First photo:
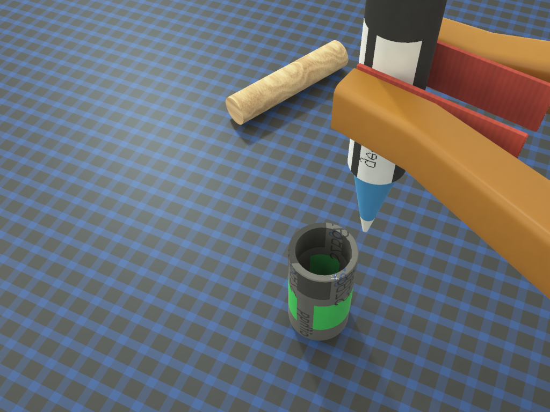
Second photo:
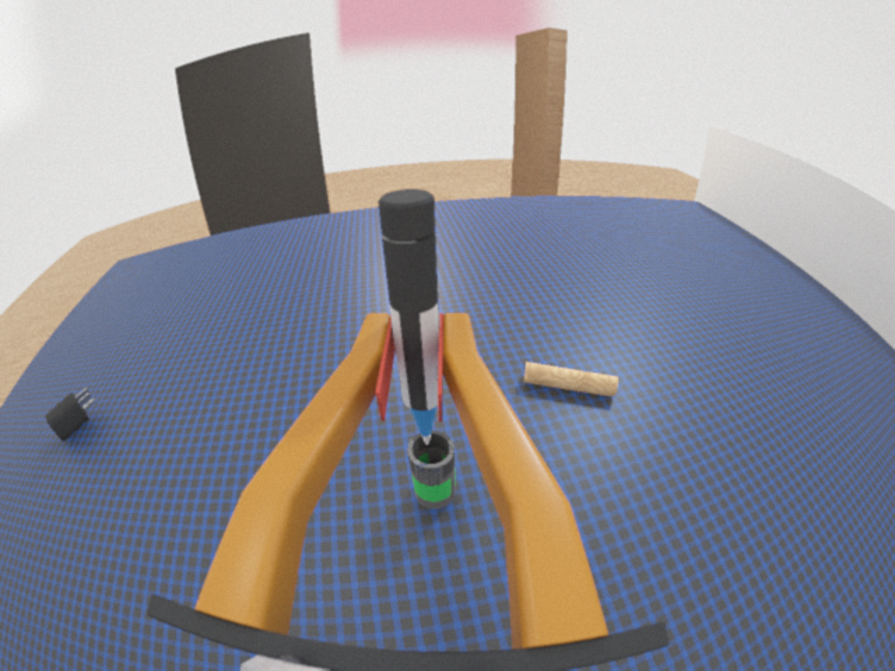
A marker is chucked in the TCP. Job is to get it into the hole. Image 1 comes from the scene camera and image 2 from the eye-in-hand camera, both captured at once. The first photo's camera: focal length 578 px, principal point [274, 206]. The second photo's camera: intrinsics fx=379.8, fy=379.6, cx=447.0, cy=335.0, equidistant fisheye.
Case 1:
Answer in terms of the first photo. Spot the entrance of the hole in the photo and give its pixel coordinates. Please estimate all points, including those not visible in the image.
[323, 250]
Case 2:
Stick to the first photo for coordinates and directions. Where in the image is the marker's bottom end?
[365, 230]
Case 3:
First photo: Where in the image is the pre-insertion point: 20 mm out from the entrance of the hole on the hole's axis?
[325, 220]
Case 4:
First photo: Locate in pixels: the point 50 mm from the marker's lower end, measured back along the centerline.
[383, 124]
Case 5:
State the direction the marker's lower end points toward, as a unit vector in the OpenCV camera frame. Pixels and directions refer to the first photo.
[0.02, 0.60, 0.80]
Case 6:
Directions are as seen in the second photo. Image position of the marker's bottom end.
[427, 443]
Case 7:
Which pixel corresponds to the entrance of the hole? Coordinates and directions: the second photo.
[430, 448]
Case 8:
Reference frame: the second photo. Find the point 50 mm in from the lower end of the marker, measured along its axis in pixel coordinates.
[419, 369]
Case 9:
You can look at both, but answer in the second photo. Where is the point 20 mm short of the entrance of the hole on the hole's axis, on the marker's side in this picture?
[428, 427]
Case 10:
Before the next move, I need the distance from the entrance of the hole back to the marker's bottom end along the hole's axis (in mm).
26.8 mm
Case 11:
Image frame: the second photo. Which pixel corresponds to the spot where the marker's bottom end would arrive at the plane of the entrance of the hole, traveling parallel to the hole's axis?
[430, 471]
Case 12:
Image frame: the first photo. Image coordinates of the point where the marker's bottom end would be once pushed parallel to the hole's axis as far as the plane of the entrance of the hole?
[357, 270]
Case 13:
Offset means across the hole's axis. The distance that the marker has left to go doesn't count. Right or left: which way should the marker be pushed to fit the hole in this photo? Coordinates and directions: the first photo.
It should be pushed to the left.
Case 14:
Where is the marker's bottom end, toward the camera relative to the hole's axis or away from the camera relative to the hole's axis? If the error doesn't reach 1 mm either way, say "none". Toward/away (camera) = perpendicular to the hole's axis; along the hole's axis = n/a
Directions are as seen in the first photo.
Toward
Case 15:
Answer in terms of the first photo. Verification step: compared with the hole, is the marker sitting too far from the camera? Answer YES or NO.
NO
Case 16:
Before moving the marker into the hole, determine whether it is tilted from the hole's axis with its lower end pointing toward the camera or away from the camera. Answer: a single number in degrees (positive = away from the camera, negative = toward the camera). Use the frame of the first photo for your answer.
0
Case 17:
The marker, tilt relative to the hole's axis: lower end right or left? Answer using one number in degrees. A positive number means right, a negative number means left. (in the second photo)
0
